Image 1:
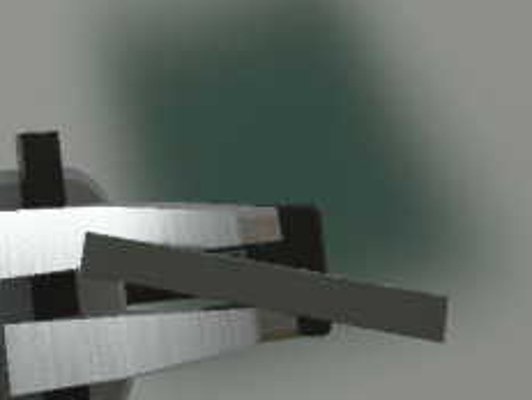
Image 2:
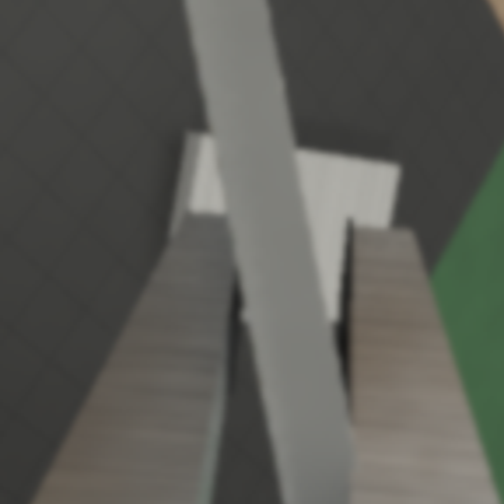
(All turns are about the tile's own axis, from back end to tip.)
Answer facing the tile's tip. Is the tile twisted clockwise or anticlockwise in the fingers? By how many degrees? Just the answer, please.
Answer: Clockwise, 16°

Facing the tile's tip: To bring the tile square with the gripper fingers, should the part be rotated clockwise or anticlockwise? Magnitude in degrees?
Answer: Anticlockwise, 16°

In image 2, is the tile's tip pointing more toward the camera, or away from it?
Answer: Away

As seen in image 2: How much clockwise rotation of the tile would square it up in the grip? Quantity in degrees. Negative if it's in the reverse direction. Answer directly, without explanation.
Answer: 16

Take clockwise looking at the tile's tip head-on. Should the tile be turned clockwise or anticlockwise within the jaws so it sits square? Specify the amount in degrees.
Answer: Anticlockwise, 16°
